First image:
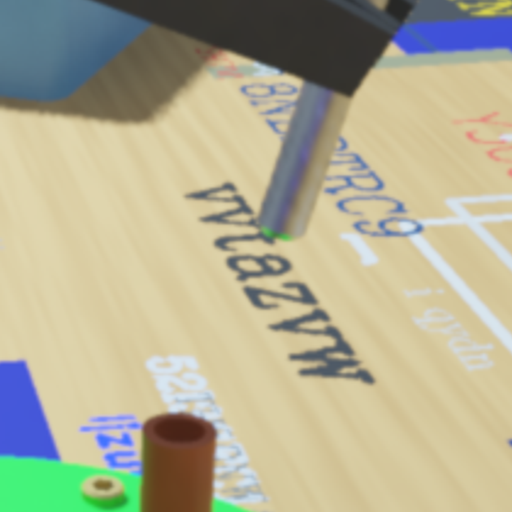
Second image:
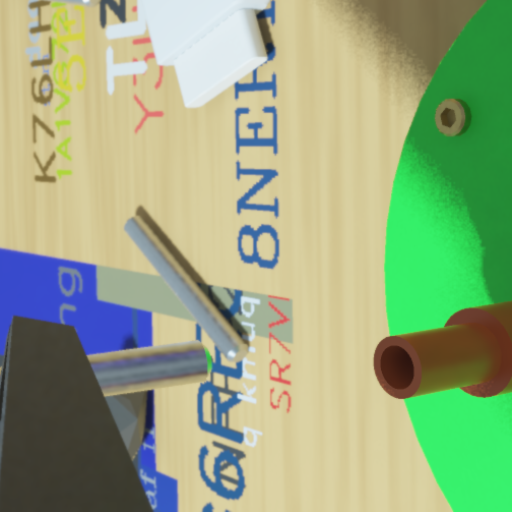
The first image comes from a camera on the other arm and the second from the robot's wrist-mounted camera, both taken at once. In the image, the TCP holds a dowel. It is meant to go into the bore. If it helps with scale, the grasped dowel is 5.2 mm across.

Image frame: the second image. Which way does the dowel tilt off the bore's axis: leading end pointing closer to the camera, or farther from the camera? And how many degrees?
16° closer
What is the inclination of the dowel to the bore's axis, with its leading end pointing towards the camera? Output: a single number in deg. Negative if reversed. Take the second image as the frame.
16
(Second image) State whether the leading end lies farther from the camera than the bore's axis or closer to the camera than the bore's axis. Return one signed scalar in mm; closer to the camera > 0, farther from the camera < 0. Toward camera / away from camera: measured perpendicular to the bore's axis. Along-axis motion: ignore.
-7.6
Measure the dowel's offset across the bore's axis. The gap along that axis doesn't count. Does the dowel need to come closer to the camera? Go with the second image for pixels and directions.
Yes.
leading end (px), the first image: (277, 235)
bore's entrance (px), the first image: (179, 430)
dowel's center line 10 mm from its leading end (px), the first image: (309, 144)
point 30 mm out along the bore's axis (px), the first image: (190, 175)
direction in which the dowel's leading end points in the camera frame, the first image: [-0.23, 0.91, 0.34]
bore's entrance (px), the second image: (396, 367)
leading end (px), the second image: (206, 360)
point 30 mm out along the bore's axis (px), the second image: (211, 402)
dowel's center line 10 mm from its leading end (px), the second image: (130, 370)
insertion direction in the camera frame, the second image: [0.87, -0.07, 0.48]
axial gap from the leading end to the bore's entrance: 23.9 mm
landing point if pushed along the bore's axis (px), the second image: (347, 336)
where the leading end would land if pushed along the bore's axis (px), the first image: (264, 436)
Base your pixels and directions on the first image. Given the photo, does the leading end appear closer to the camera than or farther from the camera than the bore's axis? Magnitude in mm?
0.1 mm closer
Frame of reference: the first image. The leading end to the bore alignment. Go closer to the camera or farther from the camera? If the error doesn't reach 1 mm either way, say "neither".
neither
